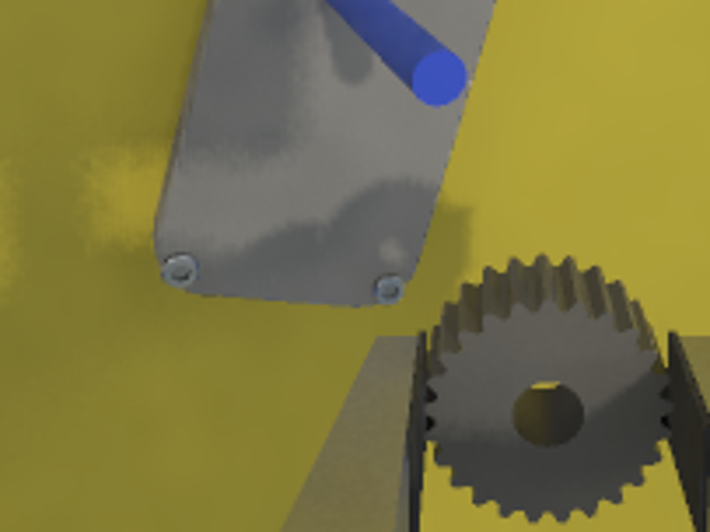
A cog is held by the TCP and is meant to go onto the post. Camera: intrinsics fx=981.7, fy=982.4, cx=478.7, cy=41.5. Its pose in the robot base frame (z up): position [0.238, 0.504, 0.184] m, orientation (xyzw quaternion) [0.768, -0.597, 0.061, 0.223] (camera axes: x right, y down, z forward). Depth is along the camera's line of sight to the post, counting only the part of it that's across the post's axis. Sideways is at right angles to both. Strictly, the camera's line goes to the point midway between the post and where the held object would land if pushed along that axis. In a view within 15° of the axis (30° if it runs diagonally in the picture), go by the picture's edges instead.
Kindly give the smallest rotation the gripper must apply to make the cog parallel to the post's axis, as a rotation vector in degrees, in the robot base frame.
[21, 2, 0]
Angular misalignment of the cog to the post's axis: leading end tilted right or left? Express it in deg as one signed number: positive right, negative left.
14.4
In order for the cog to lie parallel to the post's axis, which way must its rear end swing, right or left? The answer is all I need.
Right
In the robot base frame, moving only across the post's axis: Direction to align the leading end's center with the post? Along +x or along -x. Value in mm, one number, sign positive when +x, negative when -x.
29
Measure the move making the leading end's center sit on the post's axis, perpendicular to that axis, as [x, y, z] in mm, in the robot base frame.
[28.8, 16.4, 0.0]
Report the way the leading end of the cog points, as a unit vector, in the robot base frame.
[0.04, -0.36, -0.93]
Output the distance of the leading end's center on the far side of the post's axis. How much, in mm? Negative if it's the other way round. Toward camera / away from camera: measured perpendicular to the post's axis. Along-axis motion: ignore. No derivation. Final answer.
30
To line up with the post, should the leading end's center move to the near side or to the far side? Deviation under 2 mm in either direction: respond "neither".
Near side
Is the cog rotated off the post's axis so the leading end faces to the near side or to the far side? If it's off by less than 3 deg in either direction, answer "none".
Far side
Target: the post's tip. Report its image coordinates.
[439, 78]
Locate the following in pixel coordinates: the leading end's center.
[541, 359]
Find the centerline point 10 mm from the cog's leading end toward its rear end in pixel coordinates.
[547, 405]
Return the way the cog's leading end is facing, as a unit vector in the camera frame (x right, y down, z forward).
[0.00, -0.22, 0.98]
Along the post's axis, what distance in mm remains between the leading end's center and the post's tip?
18 mm
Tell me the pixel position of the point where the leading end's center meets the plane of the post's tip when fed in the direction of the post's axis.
[488, 288]
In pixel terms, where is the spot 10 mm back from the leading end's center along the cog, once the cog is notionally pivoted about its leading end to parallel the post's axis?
[577, 407]
